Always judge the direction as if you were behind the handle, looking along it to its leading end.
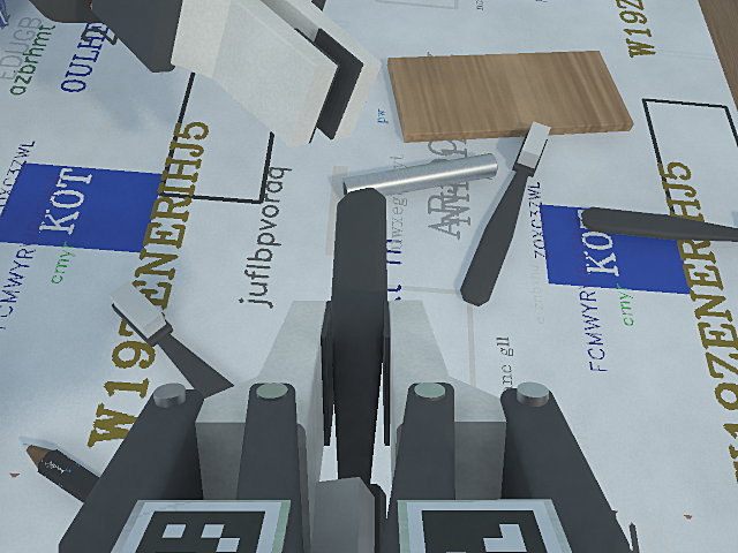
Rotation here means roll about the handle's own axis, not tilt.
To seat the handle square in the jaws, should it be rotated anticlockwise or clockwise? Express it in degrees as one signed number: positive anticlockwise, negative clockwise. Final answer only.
-16

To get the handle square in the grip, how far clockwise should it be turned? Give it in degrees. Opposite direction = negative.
16
